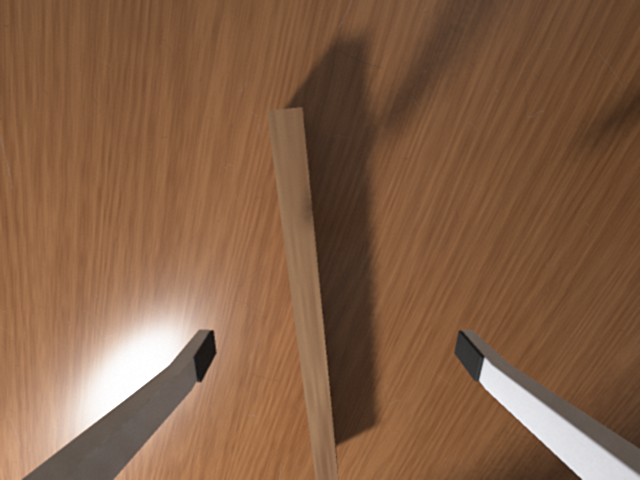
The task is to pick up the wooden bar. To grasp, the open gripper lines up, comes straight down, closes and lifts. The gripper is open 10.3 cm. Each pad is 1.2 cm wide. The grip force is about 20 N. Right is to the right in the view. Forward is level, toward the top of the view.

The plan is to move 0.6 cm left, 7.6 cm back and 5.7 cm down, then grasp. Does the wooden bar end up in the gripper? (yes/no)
yes

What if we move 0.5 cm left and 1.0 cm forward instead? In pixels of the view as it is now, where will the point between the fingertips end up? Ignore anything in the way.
[326, 322]

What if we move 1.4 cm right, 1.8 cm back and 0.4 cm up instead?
[369, 383]

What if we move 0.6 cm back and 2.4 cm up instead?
[342, 401]

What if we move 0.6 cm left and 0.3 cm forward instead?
[322, 335]

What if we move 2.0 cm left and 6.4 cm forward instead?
[284, 189]

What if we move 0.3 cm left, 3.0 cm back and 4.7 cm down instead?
[325, 332]

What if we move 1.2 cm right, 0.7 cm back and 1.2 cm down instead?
[360, 337]

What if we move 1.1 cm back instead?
[336, 363]
